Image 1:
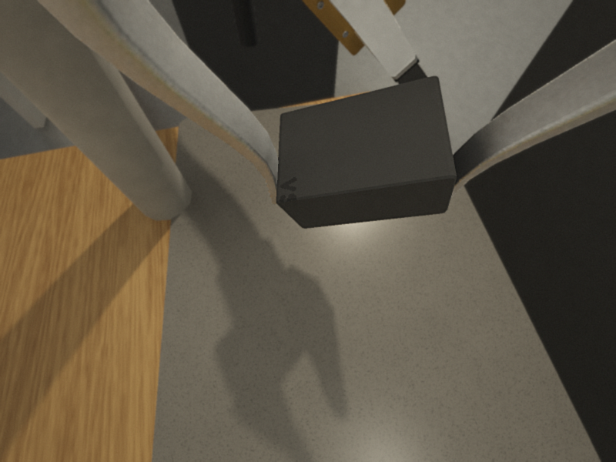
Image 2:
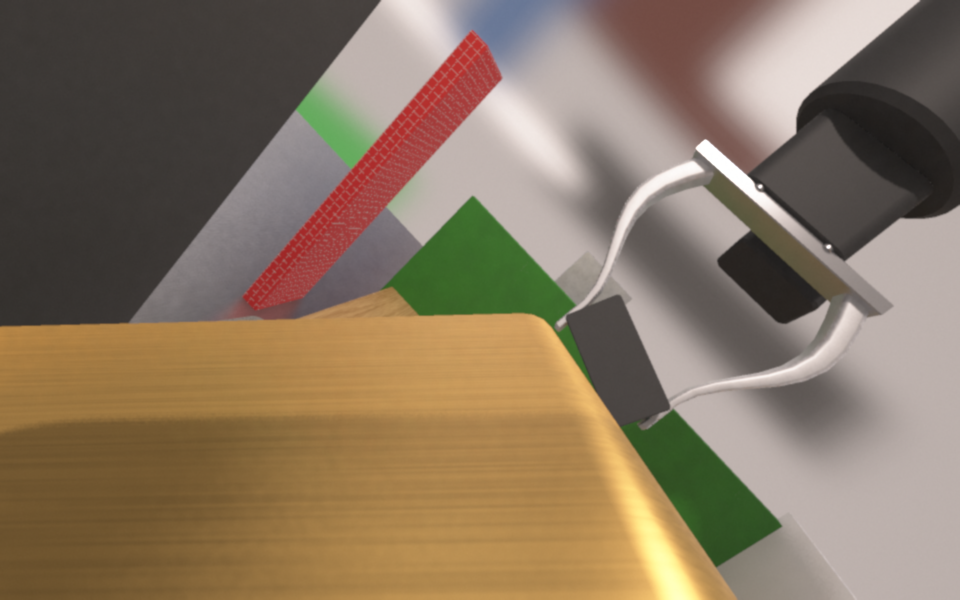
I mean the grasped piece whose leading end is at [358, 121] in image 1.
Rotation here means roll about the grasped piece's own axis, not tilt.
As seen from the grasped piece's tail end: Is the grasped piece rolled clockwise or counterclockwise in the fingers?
Counterclockwise
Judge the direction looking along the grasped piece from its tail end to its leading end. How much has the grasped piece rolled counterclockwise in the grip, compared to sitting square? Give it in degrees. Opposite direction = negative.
18.3
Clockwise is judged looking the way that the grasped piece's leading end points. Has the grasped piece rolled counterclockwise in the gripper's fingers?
Yes
